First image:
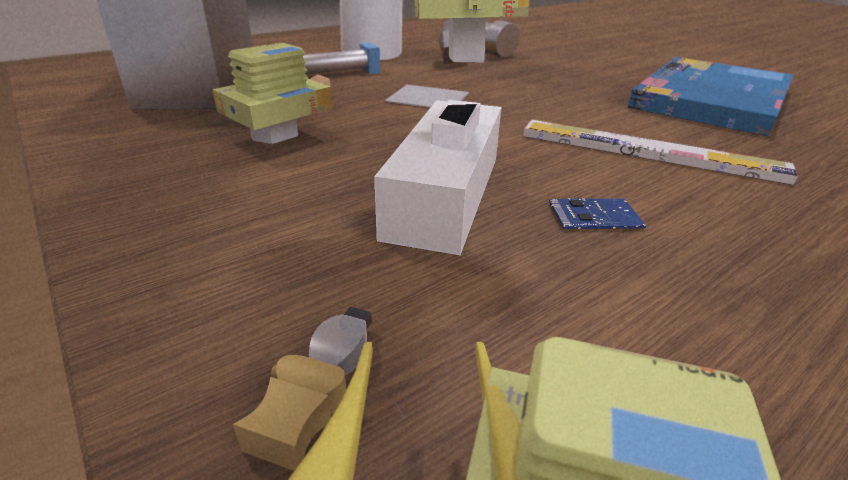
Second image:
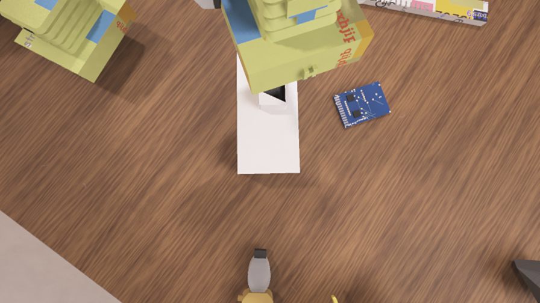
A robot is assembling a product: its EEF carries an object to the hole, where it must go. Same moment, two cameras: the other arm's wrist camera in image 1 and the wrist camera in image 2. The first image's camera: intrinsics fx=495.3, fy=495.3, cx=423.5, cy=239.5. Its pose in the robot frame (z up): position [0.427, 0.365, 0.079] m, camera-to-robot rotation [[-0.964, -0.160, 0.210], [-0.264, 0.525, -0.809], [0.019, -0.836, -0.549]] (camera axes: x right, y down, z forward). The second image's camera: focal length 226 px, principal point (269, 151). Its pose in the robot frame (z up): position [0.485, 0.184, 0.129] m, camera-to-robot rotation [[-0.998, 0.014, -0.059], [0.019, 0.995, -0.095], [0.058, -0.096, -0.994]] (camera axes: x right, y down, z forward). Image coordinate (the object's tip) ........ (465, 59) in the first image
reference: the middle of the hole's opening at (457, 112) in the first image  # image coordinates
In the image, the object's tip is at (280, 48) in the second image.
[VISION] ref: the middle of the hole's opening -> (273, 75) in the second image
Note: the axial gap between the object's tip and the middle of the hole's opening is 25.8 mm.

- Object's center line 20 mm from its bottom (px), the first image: (465, 13)
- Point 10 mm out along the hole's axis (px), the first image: (458, 93)
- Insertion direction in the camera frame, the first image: [-0.02, 0.84, 0.55]
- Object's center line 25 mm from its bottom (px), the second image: (282, 7)
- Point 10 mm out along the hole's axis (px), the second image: (274, 67)
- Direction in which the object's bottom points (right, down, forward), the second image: [0.02, 0.22, 0.98]
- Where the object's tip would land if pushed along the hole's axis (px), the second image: (275, 71)
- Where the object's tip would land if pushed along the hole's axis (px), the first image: (461, 111)
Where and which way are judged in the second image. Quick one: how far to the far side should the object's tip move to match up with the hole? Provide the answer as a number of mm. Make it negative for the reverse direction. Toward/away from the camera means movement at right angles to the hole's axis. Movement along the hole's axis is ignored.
-2.5
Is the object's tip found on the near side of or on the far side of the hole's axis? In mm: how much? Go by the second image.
Far side, 2.5 mm
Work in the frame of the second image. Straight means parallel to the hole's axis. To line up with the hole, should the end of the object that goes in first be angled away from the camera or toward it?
away
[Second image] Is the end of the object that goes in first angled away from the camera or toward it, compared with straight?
toward
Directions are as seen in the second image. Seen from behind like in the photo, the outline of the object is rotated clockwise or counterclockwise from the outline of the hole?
counterclockwise
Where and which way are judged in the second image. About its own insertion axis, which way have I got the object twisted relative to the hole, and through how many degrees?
Counterclockwise, through 18 degrees.
